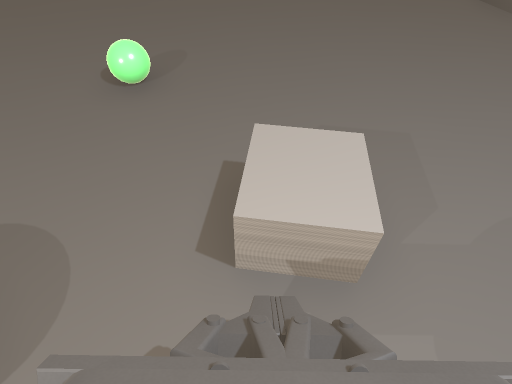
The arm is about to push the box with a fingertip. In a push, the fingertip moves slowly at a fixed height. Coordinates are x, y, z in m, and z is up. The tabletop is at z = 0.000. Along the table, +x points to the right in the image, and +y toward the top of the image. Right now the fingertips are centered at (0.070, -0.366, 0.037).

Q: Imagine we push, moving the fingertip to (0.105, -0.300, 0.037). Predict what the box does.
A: It slides, and turns counterclockwise by about 15° (seen from above).

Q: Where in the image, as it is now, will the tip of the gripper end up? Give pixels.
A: (331, 194)

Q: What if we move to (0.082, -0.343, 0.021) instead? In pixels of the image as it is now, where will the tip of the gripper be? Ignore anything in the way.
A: (293, 278)
